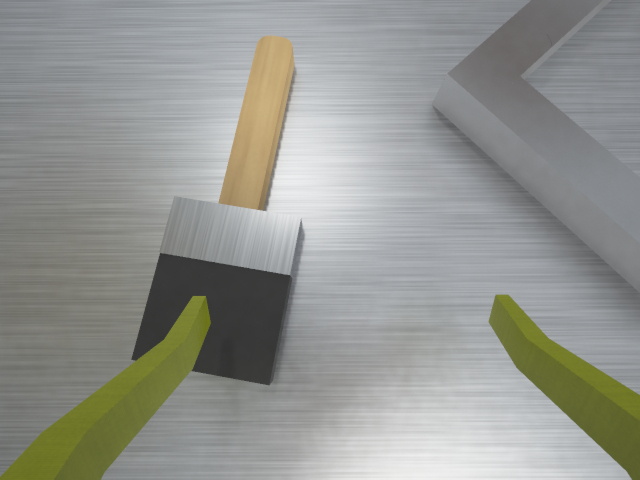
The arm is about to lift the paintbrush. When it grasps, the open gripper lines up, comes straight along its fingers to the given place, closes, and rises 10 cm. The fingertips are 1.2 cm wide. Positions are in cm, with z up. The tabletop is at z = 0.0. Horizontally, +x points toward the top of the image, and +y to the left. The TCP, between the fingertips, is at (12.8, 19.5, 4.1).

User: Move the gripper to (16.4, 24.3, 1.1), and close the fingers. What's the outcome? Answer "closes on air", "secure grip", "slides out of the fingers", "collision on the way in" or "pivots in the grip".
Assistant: secure grip

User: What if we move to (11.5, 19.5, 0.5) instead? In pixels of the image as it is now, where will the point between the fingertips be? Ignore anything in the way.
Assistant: (343, 342)

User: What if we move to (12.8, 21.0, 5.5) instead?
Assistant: (303, 307)
